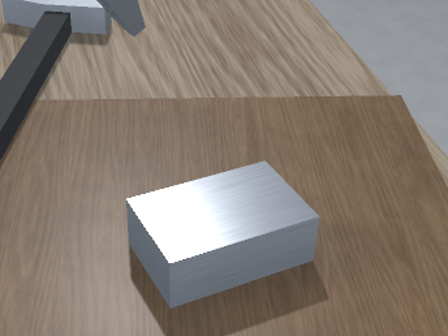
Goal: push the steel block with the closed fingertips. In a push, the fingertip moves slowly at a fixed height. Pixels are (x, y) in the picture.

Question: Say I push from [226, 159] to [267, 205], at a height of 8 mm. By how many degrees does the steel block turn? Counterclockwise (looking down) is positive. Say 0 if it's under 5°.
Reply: -25
